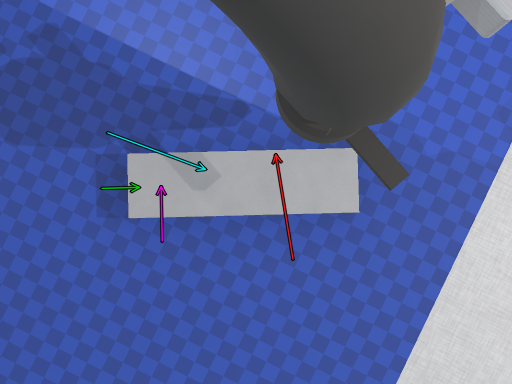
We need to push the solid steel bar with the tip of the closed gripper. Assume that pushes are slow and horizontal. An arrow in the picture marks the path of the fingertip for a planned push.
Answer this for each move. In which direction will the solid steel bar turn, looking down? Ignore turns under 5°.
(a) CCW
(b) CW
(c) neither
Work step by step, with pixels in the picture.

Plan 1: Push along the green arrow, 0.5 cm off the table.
Center of mass: (243, 183)
Path: (101, 188) to (139, 187)
Looking along the push, its line passes 0.1 cm right of the center of mass.
That leaves almost no lever to turn it.
Answer: c
